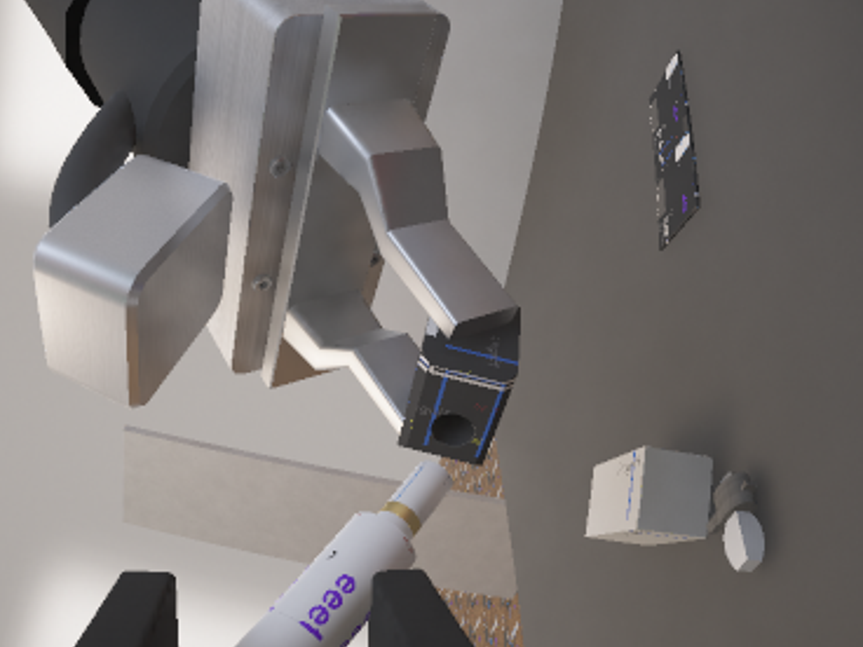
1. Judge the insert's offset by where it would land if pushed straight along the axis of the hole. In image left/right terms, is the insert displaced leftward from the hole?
Yes
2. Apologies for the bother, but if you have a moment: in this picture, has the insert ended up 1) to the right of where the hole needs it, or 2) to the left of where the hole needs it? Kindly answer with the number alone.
2
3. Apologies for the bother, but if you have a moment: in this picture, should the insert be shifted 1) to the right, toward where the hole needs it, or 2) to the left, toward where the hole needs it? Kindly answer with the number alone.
1
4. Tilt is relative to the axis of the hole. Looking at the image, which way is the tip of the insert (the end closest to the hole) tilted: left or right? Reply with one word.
right
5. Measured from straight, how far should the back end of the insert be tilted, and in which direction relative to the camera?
4°, toward the camera
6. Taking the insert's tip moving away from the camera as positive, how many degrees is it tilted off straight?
-4°
